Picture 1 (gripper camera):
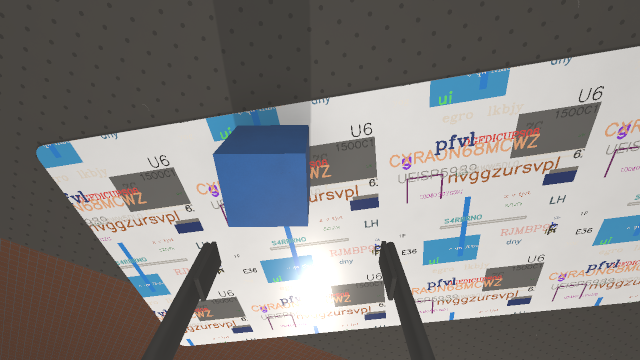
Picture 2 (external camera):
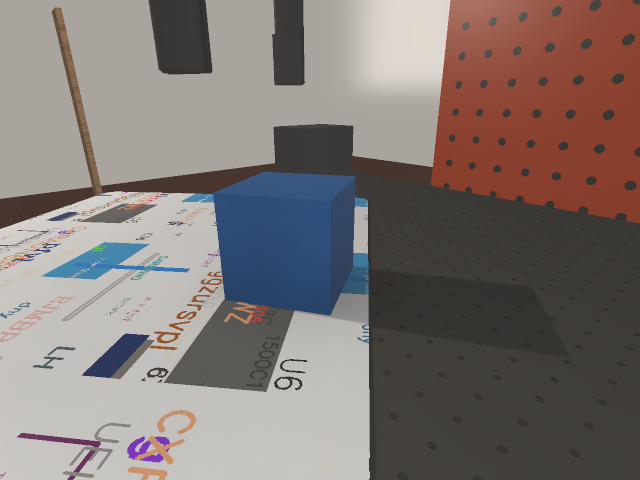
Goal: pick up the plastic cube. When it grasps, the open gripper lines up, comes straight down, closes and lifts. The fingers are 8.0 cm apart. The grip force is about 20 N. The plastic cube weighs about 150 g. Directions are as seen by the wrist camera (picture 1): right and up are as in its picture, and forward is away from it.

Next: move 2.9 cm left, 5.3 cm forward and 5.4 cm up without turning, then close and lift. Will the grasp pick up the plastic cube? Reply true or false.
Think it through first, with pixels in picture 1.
Open fingertips: [207, 154] and [321, 153]
Their height above the table: 2.8 cm
Way in: clear.
The fingers overlap it by 2.7 cm from their tips.
Width at the pads: 5.4 cm
Once gripped, the pads press on it head-on.
Weight: about 150 g
Center of mass: [270, 173], 1.6 cm horizontally from the middle of where it's gripped
The pads can hold that.
Answer: true

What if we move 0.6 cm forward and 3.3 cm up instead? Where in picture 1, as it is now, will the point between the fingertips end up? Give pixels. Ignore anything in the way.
[300, 184]

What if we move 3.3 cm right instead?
[365, 251]

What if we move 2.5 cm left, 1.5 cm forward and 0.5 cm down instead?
[257, 253]

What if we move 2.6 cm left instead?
[247, 251]

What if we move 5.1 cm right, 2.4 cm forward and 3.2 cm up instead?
[389, 186]

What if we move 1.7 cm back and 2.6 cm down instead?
[296, 321]

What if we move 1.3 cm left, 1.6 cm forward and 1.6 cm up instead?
[278, 215]
